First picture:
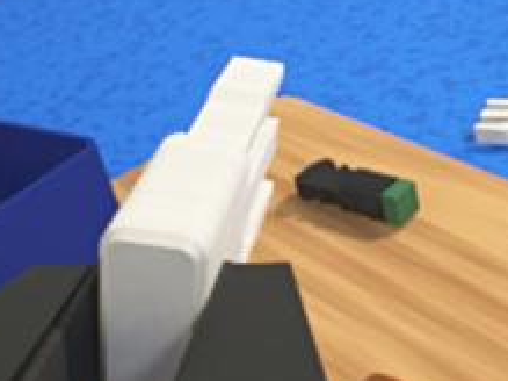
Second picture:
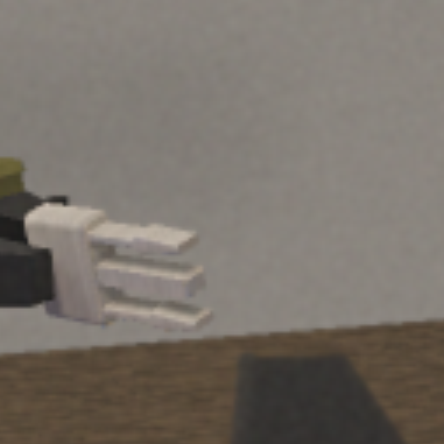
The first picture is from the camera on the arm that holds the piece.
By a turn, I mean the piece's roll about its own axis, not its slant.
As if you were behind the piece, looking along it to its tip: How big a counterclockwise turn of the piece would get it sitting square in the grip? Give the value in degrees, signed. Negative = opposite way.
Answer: 10.8
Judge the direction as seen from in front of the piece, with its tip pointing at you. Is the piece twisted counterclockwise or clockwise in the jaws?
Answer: Counterclockwise
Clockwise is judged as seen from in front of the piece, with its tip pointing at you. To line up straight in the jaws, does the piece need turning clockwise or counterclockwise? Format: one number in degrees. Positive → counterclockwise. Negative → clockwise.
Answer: -10.8
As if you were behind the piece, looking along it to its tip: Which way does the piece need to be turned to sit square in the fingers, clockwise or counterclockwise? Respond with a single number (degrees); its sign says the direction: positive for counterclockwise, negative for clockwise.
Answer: 10.8
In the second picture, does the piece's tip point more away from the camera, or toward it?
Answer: Toward
